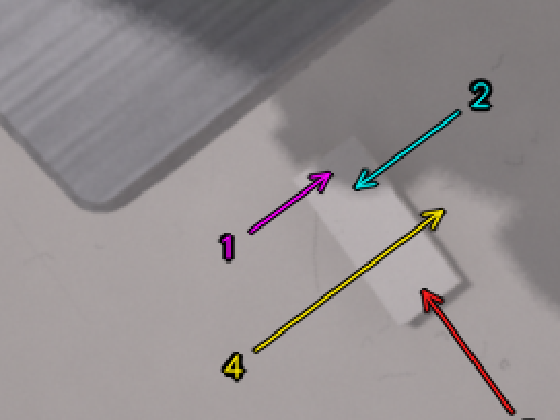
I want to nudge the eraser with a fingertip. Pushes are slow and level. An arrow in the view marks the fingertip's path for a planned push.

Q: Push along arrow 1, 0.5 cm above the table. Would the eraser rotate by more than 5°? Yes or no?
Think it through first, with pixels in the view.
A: The push goes from [251, 231] to [329, 174].
In the view, it goes mostly right.
The center of mass is at [379, 230].
The push's line passes above the center of mass.
Pushing right, above the center of mass, turns it clockwise.
Answer: Yes
